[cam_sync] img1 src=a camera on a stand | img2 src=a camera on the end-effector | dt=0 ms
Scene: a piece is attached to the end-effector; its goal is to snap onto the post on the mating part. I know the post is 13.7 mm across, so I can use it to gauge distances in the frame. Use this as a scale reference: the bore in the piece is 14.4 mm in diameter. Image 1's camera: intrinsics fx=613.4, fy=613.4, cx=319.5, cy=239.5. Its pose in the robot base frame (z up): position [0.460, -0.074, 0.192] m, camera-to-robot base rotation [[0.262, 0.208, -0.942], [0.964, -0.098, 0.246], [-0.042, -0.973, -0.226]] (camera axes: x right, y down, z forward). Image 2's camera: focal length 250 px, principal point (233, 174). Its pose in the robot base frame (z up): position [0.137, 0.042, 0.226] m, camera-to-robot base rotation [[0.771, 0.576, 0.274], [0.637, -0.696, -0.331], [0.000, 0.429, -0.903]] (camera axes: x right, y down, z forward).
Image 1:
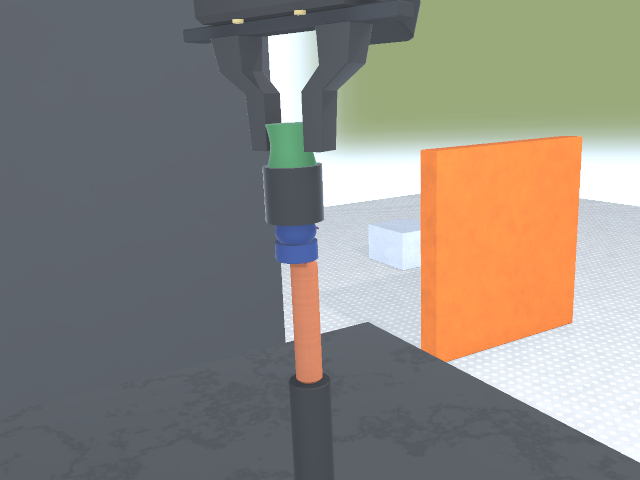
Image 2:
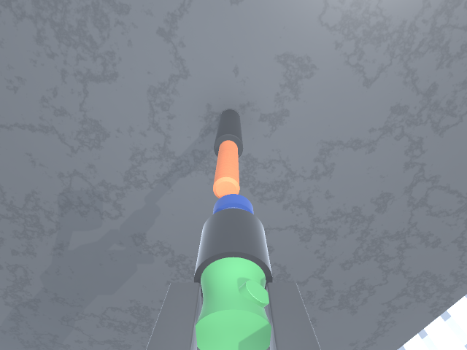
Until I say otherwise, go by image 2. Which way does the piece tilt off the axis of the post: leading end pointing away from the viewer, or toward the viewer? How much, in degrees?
0 degrees
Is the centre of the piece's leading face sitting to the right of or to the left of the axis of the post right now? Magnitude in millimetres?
right, 3.9 mm
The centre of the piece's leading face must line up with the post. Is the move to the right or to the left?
left
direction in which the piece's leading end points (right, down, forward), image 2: [0.00, -0.43, 0.90]
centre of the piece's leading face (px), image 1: (297, 258)
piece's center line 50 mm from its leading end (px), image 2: (233, 295)
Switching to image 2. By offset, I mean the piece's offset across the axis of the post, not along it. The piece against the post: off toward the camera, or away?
away
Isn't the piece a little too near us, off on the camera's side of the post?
No
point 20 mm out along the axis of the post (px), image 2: (225, 212)
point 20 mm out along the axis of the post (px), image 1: (301, 221)
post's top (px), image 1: (303, 260)
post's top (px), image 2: (226, 190)
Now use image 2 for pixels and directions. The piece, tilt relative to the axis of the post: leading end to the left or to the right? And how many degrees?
0 degrees
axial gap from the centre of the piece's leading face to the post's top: 3.9 mm
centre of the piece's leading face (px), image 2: (233, 210)
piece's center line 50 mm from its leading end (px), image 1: (291, 153)
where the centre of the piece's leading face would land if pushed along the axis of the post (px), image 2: (233, 206)
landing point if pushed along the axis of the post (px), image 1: (297, 266)
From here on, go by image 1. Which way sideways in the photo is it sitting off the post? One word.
left
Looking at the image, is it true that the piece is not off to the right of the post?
Yes
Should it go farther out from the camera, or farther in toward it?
Farther out from the camera, 9.9 mm.
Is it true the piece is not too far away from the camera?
Yes
